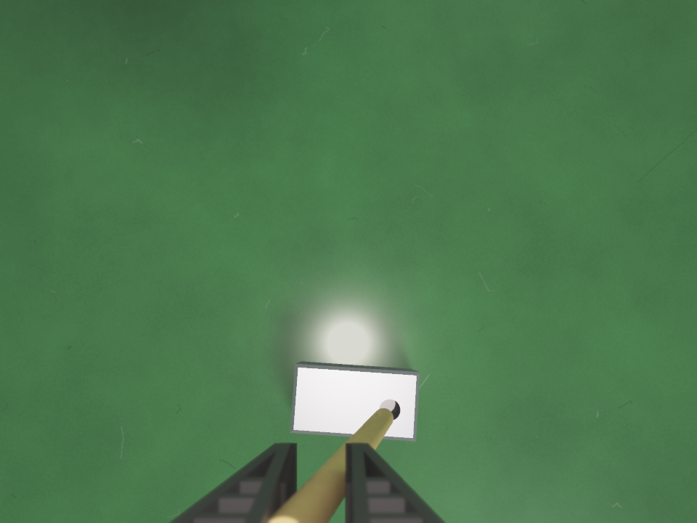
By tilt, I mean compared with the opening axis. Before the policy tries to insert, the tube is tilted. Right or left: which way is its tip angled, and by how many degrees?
Right, 7.8 degrees
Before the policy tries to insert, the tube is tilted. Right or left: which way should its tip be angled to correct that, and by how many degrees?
Left, 7.8 degrees
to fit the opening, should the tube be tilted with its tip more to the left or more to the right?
left
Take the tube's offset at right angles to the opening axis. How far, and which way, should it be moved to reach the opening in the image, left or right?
3.3 mm right
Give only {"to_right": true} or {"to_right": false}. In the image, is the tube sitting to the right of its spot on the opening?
{"to_right": false}
